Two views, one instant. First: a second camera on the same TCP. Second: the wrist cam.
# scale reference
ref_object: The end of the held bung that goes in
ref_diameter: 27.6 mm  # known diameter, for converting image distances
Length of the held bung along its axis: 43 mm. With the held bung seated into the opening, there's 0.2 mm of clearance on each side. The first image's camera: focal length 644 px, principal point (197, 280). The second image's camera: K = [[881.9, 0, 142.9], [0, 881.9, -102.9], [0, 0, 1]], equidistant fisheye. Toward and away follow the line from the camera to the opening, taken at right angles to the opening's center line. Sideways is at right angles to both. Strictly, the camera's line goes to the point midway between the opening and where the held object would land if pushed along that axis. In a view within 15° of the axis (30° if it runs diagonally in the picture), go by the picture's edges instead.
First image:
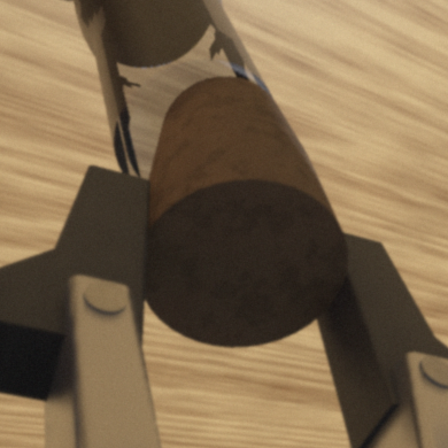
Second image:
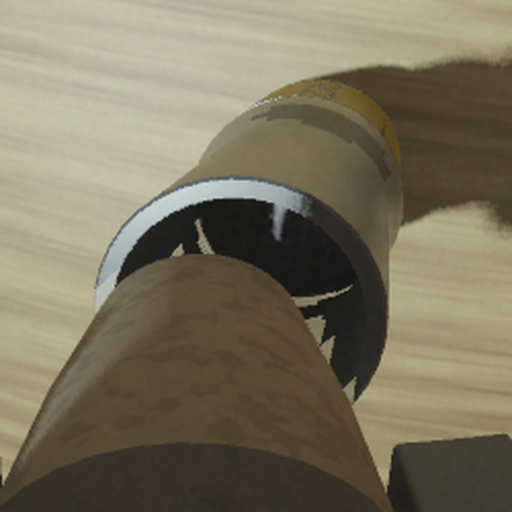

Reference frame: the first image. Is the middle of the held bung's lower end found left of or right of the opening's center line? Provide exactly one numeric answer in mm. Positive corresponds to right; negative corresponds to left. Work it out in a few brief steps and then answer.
Tip at (222, 136), opening at (198, 139)
Gap along the axis ≈ 2.6 mm
Pushed straight in, it lands at (219, 128)
Its miss has a component of 24.3 px right
Scale that way ≈ 5.17 px/mm
Offset = 24.3 / 5.17 = 4.7 mm
Final answer: 4.7
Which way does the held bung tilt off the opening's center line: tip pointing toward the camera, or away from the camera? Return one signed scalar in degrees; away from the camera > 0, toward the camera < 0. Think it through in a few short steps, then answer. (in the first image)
Tip at (222, 136)
30 mm back along its center line: (235, 222)
If it were straight, that would be at (266, 239)
The difference has a component of 24.3 px toward the camera
At about 4.57 px/mm, that's 24.3 / 4.57 = 5.3 mm
Its back end leans asin(5.3 / 30) = 10° that way, so its tip points away from the camera
Final answer: 10
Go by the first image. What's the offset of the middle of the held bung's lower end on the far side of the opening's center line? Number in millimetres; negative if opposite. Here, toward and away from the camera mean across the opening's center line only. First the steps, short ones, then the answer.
The first image: tip at (222, 136), opening at (198, 139)
The second image: tip at (198, 353), opening at (236, 320)
Let g be the gap along the axis, d the offset away from the first image's camera, and s the offset to the right in the first image
s ≈ 4.7 mm
In the first image it looks 1.0 mm out along the axis: 0.58 g + 0.82 d - 0.03 s = 1.0
In the second image it looks 5.0 mm out along the axis: 0.37 g - 0.44 d + 0.82 s = 5.0
Solving: g = 2.6 mm, d = -0.4 mm
Final answer: -0.4
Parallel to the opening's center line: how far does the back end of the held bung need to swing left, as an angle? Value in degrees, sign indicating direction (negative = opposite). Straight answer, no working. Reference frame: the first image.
-7
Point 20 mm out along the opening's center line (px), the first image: (221, 203)
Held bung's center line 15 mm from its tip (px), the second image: (196, 421)
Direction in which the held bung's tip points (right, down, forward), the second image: [0.07, 0.06, 1.00]
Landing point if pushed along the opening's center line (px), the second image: (204, 344)
